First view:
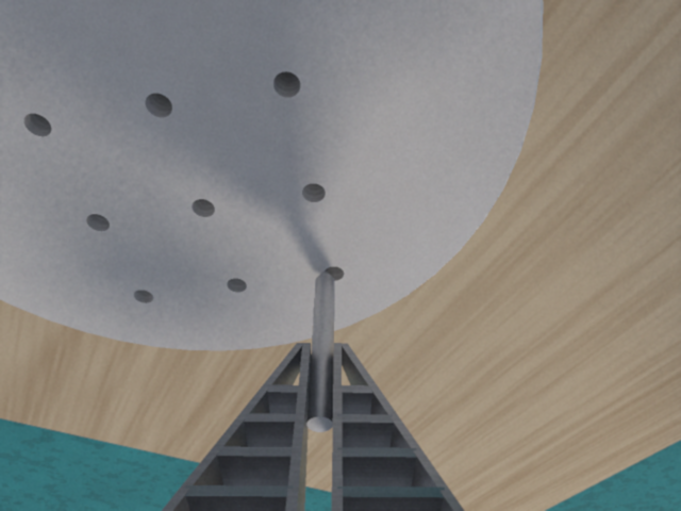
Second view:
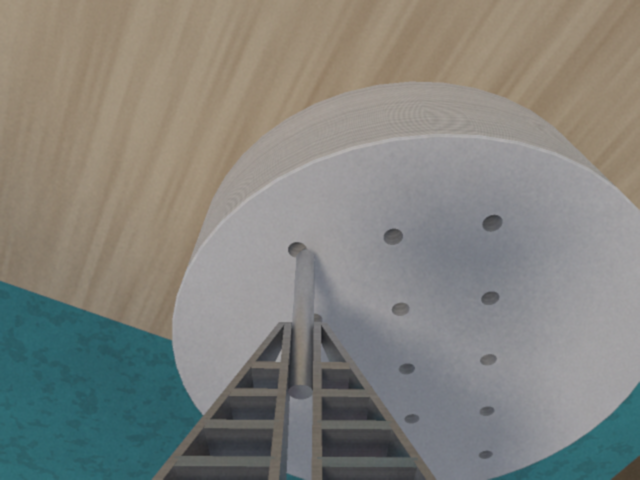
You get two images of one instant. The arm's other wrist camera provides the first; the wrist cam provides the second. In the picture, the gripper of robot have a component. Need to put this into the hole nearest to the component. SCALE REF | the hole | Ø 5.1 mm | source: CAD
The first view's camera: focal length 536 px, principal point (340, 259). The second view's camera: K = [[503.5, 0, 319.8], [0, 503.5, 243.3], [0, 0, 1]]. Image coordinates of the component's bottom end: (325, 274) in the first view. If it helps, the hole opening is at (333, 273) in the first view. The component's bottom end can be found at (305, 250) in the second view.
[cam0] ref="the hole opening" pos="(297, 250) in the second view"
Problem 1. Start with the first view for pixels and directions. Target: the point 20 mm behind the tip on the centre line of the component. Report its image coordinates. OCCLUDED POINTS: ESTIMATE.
(323, 333)
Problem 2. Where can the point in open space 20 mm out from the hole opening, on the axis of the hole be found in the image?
(333, 337)
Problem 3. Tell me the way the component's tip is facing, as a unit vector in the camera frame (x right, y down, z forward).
[0.00, -0.63, 0.78]
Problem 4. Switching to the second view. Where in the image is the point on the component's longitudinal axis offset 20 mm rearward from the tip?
(303, 306)
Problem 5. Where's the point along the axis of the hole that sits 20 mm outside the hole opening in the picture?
(294, 300)
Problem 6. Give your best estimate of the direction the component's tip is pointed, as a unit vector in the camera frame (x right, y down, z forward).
[0.00, -0.63, 0.78]
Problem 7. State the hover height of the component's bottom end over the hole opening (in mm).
0.2 mm
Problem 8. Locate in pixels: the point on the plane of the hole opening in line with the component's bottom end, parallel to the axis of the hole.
(305, 250)
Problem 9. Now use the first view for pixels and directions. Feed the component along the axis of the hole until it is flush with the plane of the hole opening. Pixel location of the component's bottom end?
(325, 273)
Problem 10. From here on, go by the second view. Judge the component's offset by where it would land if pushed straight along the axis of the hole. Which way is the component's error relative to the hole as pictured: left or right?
Right
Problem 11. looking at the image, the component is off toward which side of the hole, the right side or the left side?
the right side
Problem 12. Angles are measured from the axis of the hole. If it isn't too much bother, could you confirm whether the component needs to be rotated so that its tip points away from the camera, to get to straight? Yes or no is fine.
Yes
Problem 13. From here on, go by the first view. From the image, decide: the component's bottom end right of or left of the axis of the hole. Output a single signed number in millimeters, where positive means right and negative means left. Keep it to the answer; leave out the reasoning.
-2.1
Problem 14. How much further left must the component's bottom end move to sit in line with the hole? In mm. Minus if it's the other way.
-2.1
